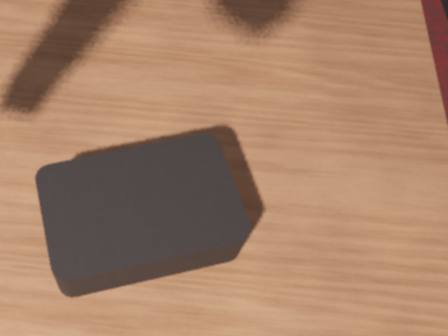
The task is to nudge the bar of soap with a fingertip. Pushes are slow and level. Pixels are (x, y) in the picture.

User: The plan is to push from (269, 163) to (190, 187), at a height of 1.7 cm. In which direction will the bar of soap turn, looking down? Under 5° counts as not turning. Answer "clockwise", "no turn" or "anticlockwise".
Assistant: no turn
